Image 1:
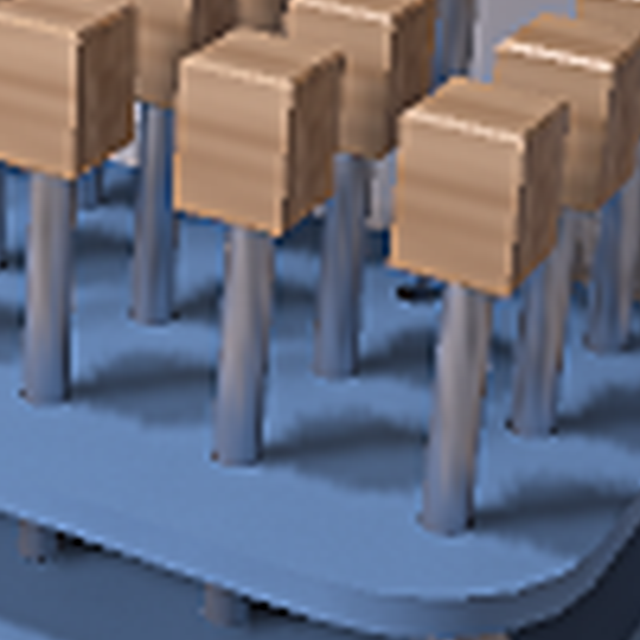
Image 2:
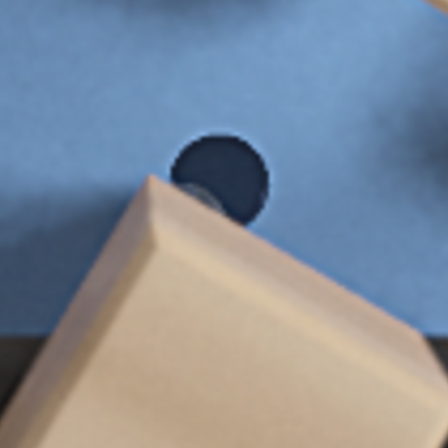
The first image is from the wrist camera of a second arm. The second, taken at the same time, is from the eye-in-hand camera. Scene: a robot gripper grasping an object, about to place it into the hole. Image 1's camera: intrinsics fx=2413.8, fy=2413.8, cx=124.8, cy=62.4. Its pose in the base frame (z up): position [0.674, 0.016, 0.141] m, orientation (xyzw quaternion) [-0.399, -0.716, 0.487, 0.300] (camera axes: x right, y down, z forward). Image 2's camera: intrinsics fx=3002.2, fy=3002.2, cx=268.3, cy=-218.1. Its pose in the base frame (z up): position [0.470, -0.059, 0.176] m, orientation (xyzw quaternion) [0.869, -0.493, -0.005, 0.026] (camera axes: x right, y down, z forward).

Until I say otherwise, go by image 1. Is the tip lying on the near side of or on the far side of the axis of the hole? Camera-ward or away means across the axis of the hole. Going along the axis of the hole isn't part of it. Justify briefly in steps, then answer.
Tip at [433, 283], hole at [418, 294]
Gap along the axis ≈ 0.3 mm
Pushed straight in, it lands at [433, 285]
Its miss has a component of 9.5 px to the far side
Scale that way ≈ 3.81 px/mm
Offset = 9.5 / 3.81 = 2.5 mm
Answer: Far side
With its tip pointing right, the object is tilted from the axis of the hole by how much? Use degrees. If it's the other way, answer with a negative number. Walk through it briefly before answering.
Tip at [433, 283]
30 mm back along its center line: [451, 37]
If it were straight, that would be at [457, 30]
The difference has a component of 5.3 px left
At about 9.44 px/mm, that's 5.3 / 9.44 = 0.6 mm
Its back end leans asin(0.6 / 30) = 1° that way, so its tip points right
Answer: 1
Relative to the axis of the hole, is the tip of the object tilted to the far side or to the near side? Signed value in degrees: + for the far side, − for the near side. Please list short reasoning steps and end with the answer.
If it were straight, the object would be seen about 65° from end-on
It's seen about 61° from end-on
Its back end leans 65 - 61 = 4° to the near side, so its tip points to the far side
Answer: 4
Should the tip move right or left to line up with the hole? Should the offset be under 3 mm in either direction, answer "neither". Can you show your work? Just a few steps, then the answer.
Tip at [433, 283], hole at [418, 294]
Gap along the axis ≈ 0.3 mm
Pushed straight in, it lands at [433, 285]
Its miss has a component of 14.2 px right
Scale that way ≈ 9.08 px/mm
Offset = 14.2 / 9.08 = 1.6 mm
Answer: neither
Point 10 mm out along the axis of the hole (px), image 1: [425, 211]
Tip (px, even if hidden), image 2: [180, 228]
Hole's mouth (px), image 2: [219, 183]
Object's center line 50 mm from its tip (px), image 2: [207, 415]
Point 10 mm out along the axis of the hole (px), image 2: [219, 222]
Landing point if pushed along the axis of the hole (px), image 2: [180, 227]
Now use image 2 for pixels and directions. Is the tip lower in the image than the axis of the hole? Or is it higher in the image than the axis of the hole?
Lower
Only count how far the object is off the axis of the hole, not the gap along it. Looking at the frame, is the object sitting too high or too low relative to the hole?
Too low
